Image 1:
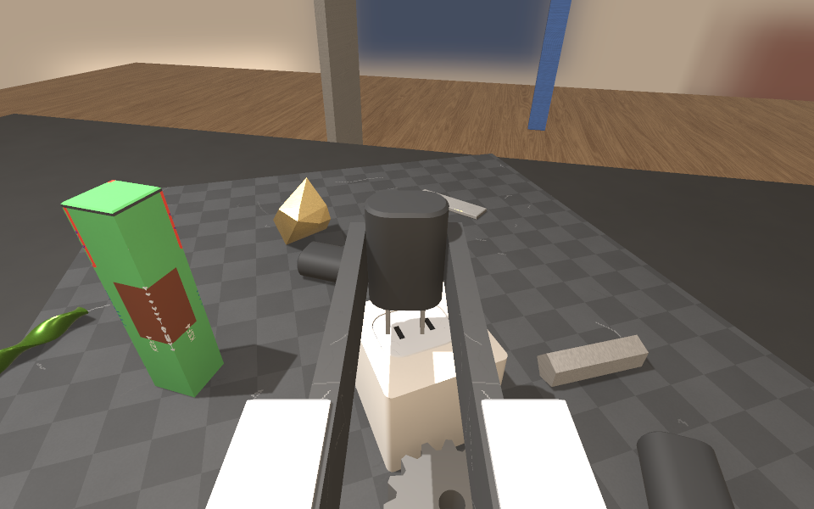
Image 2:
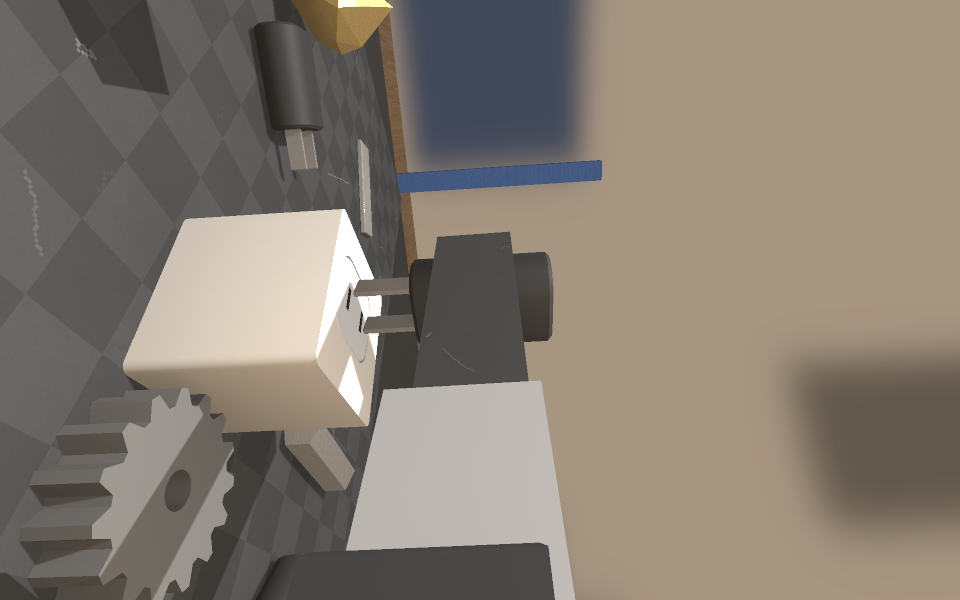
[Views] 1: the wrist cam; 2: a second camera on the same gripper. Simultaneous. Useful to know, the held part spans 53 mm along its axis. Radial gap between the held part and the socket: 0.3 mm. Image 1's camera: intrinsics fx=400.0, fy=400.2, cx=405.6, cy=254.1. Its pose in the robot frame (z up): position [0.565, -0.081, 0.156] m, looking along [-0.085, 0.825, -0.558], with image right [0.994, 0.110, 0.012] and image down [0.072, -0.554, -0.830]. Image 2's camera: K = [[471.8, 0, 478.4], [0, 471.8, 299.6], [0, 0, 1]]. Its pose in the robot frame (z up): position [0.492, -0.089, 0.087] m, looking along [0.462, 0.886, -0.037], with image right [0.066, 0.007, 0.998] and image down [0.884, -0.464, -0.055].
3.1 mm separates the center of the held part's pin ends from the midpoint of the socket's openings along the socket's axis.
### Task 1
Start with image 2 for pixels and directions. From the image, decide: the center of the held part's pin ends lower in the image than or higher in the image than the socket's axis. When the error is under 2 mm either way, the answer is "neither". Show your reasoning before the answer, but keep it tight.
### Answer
Tip at (360, 307), socket at (355, 310)
Gap along the axis ≈ 3.1 mm
Pushed straight in, it lands at (349, 307)
Its miss has a component of 3.3 px toward the top of the picture
Scale that way ≈ 3.47 px/mm
Offset = 3.3 / 3.47 = 1.0 mm
So: neither
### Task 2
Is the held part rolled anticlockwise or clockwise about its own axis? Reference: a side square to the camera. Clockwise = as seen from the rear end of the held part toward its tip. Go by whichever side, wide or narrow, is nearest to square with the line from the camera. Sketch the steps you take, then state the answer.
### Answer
Across its tip, its midline runs from (355, 286) to (365, 327)
Square to the camera, that would run from (359, 282) to (361, 332)
So it's rolled about 34° anticlockwise
So: anticlockwise
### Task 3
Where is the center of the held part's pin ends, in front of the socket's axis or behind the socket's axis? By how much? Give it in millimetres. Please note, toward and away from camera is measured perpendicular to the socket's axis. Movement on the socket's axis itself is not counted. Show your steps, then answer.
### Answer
Image 2: tip at (360, 307), socket at (355, 310)
Image 1: tip at (405, 328), socket at (414, 328)
Let g be the gap along the axis, d the offset away from image 2's camera, and s the offset downward in image 2
s ≈ -0.9 mm
In image 2 it looks 1.5 mm out along the axis: 0.96 g + 0.29 d = 1.5
In image 1 it looks -3.5 mm across the axis (right is positive): 0.53 d + 0.85 s = -3.5
Solving: g = 3.1 mm, d = -5.2 mm
So: 5.2 mm in front
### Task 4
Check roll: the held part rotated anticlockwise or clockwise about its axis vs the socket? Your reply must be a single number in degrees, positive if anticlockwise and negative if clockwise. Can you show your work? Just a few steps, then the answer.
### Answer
Across its tip, its midline runs from (355, 286) to (365, 327)
Matched to the socket, that would run from (353, 293) to (367, 320)
So it's rolled about 23° clockwise
So: -23
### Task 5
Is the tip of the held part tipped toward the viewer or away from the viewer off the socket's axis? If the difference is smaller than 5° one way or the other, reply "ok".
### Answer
ok
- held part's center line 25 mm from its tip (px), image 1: (405, 275)
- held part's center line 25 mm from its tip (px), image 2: (448, 302)
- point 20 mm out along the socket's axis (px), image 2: (422, 307)
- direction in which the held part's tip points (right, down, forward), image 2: [-1.00, 0.06, 0.04]
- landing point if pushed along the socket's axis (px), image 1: (405, 334)
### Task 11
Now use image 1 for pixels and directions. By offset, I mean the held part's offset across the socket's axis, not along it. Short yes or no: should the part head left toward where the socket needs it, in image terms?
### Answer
No
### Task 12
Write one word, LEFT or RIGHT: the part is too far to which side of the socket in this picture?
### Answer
LEFT
